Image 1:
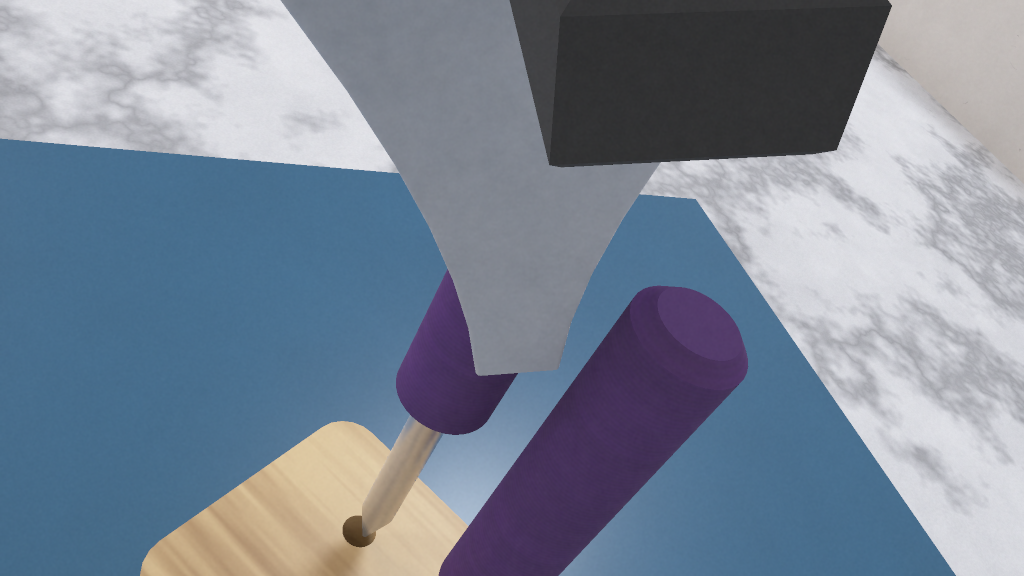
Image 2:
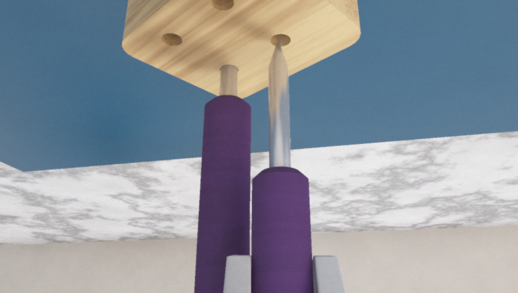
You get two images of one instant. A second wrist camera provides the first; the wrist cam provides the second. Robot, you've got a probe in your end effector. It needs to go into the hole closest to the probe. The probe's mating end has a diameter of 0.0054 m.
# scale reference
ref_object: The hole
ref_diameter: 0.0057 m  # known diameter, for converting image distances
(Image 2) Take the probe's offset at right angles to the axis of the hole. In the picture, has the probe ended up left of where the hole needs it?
Yes
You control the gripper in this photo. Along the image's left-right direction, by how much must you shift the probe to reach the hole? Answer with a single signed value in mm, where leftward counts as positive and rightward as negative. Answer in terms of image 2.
-0.7 mm
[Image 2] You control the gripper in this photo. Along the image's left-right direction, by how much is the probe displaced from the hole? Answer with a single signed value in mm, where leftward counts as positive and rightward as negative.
+0.7 mm
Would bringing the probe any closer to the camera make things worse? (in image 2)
No
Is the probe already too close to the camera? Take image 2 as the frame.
No
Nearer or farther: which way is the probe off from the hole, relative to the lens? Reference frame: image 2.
Farther
